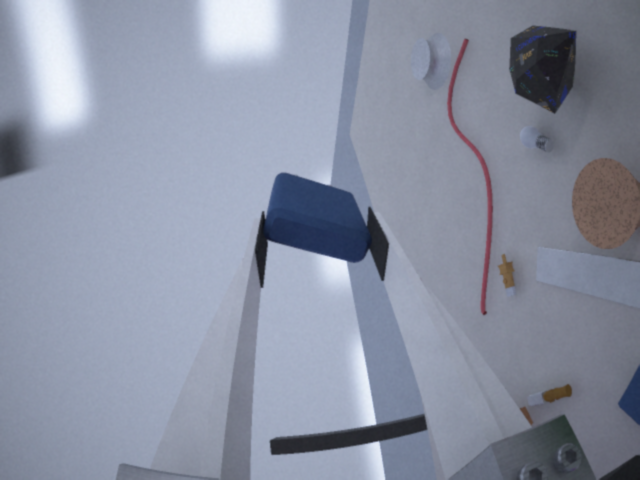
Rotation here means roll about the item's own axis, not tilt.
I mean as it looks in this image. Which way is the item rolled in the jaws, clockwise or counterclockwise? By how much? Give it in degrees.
clockwise, 19.8°
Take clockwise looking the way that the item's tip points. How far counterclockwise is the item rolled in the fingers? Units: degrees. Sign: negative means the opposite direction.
-19.8
